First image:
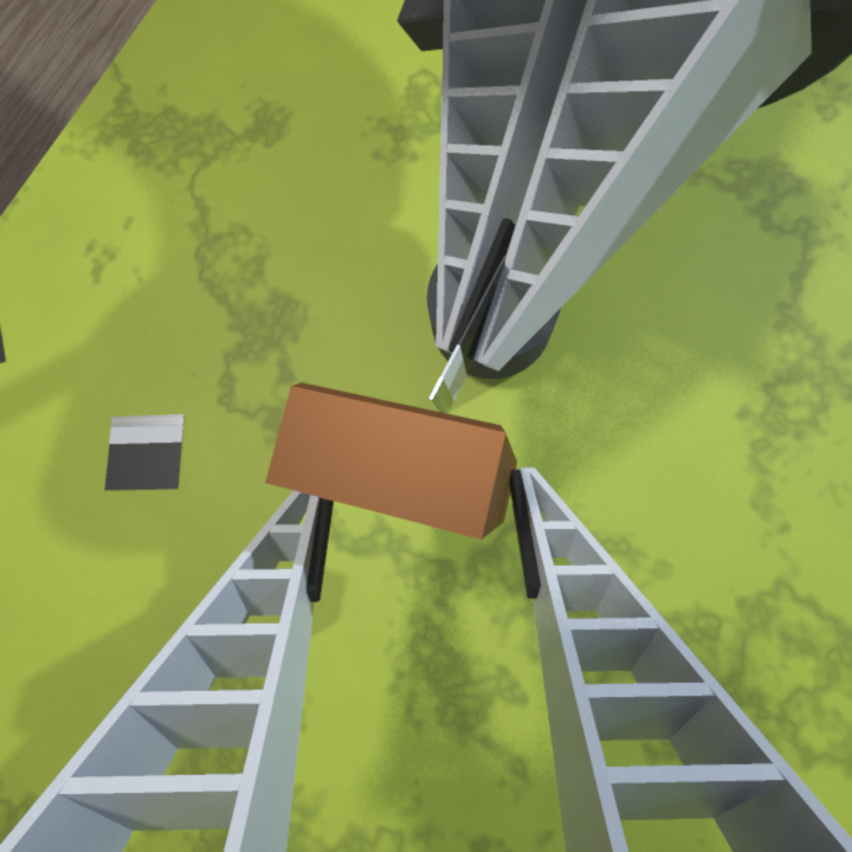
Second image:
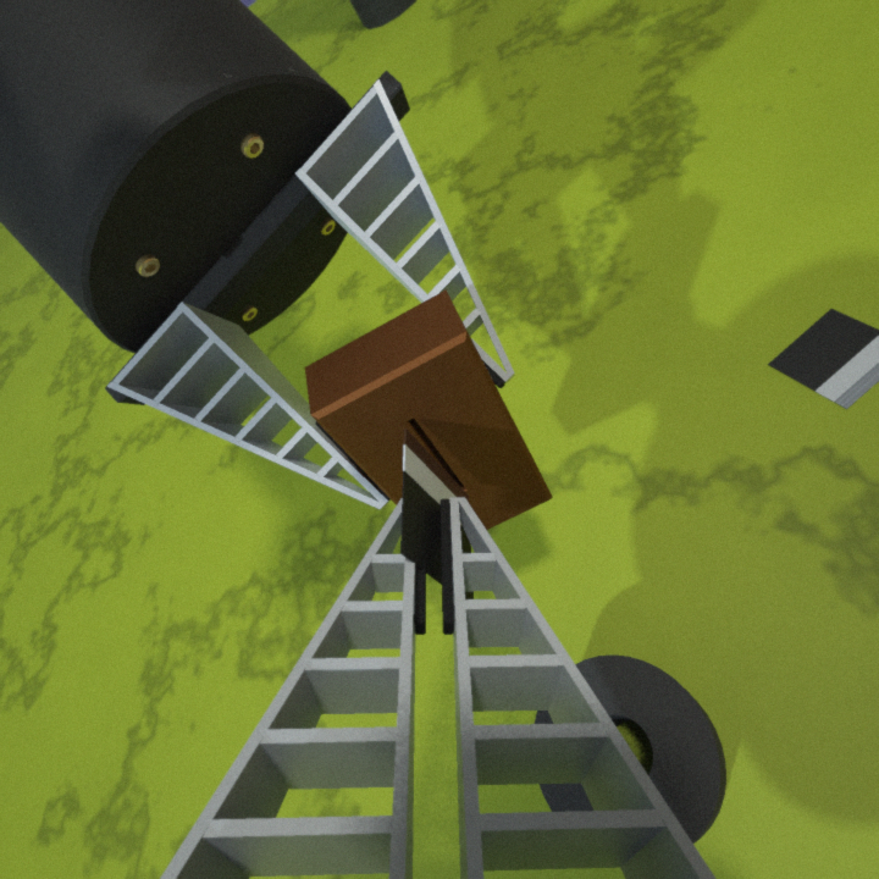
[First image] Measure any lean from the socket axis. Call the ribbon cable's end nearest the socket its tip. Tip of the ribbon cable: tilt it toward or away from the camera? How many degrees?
Toward, 3°
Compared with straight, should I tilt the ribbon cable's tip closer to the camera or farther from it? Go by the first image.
Closer to the camera.
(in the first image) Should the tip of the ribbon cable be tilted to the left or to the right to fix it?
The tip should be tilted to the right.
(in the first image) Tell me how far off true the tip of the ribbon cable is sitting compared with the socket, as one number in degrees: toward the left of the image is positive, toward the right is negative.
14°
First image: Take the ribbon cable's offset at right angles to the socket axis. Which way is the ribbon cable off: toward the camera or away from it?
Toward the camera, 2 mm.
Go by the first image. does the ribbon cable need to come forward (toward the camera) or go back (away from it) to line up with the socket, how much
back, 2 mm
